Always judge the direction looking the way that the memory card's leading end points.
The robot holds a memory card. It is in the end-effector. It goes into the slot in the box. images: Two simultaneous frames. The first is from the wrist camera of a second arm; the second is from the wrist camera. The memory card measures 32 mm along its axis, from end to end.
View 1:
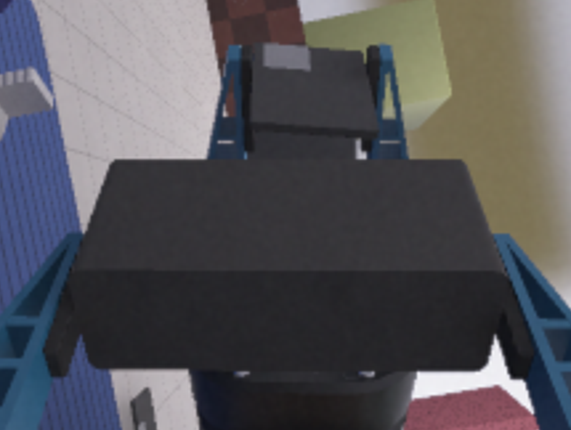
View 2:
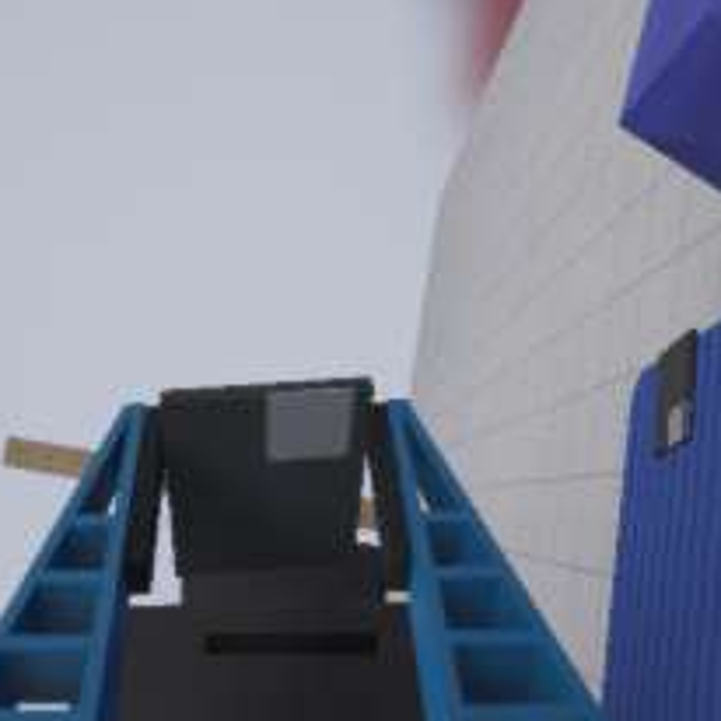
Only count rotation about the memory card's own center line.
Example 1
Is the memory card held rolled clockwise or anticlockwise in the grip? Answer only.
Anticlockwise
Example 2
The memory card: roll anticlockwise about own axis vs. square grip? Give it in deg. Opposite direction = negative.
6
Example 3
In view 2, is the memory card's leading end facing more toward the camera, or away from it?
Away
